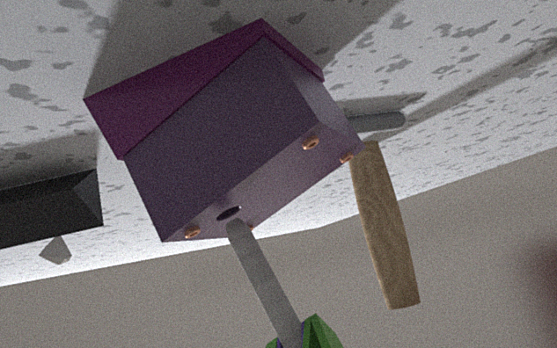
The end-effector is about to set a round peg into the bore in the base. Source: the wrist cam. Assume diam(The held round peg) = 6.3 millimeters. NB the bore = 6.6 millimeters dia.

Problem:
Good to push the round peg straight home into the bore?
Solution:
Yes. It's lined up and straight, so guide it straight in.
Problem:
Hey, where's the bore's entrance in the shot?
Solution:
x=228, y=213
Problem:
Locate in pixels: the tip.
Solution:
x=232, y=221
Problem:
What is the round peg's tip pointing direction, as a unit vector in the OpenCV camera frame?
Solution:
[-0.50, -0.81, 0.32]
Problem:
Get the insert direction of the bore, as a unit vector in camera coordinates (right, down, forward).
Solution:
[-0.50, -0.80, 0.32]
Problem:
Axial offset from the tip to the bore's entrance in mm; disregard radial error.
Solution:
2.6 mm
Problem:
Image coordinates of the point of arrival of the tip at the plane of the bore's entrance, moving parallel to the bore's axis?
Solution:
x=228, y=213
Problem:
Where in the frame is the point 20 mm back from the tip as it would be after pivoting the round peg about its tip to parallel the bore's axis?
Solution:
x=269, y=291
